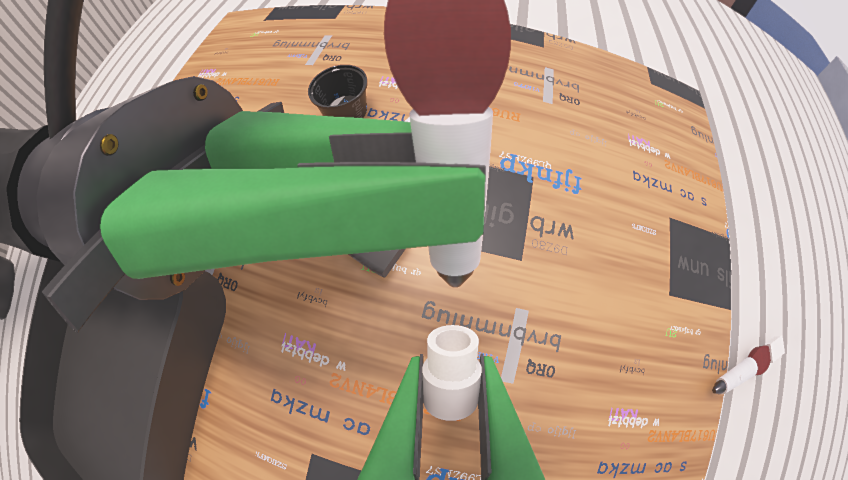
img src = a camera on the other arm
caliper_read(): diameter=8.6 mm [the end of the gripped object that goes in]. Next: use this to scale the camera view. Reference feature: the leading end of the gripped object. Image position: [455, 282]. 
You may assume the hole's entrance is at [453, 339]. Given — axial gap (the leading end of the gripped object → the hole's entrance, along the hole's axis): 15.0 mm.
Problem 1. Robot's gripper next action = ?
Swing the gripped object's back end 18 deg farther from the camera, pivoting on its tip. Shift the gripped object 2.9 mm closer to the camera. Then push it straight in.
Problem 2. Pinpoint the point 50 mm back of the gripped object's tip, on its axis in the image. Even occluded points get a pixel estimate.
[448, 54]
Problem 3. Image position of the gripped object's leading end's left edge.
[447, 282]
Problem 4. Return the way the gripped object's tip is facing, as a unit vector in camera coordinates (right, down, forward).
[0.07, 0.78, 0.62]
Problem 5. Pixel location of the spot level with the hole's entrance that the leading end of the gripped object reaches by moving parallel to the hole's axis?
[454, 333]
